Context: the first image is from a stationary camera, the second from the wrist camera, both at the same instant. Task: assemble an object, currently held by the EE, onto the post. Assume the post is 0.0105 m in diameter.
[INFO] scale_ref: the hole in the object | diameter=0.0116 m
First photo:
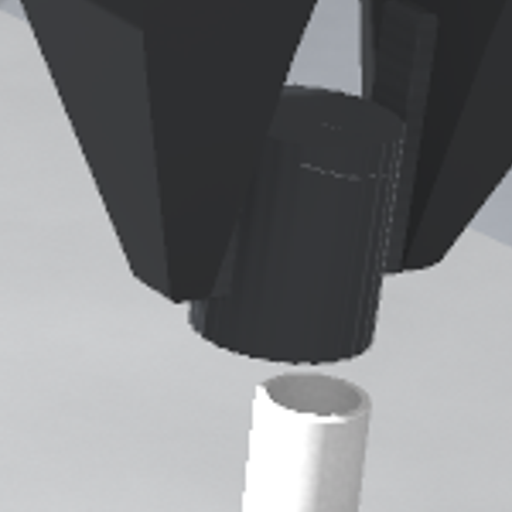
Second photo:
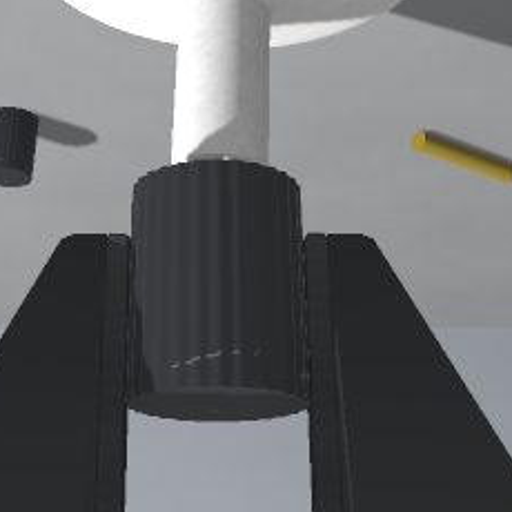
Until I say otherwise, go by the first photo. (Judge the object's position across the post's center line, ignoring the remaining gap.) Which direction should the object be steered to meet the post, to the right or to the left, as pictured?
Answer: It should be steered to the right.

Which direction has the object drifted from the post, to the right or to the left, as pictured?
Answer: It has drifted to the left.

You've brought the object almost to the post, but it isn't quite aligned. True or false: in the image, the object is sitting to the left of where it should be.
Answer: True

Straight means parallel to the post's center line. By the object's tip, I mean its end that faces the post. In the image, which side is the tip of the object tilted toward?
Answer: Left

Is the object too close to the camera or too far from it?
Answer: Too far

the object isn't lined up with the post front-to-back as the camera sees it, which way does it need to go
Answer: forward, toward the camera

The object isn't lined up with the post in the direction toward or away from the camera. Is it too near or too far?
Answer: Too far

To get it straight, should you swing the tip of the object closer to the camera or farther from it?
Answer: farther
